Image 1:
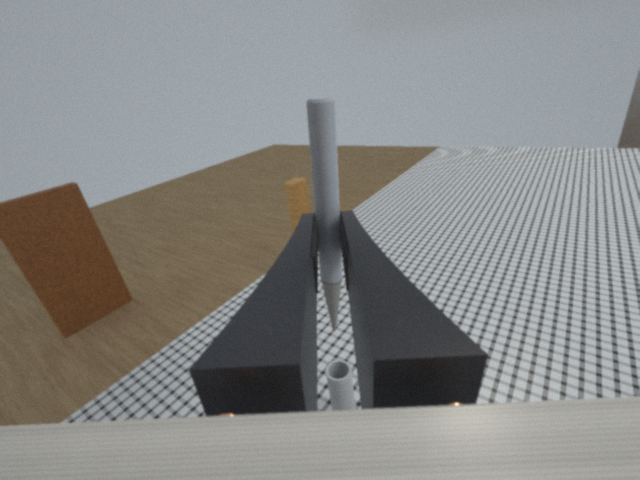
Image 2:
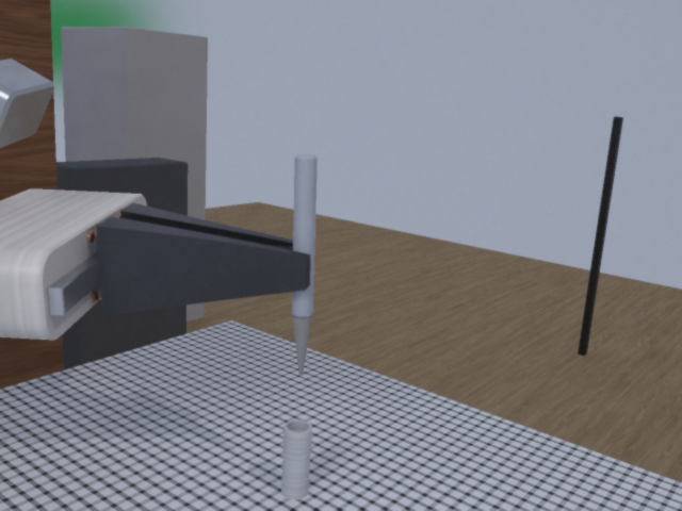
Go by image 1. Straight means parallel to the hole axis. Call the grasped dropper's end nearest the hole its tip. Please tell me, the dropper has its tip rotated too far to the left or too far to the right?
Too far to the left.
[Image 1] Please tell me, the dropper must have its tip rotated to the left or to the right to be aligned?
To the right.
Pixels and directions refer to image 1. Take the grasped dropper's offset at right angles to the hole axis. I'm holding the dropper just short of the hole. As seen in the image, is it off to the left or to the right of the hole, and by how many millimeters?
To the right, 0.9 mm
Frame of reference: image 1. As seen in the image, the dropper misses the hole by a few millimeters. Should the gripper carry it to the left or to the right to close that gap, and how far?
To the left, 0.9 mm
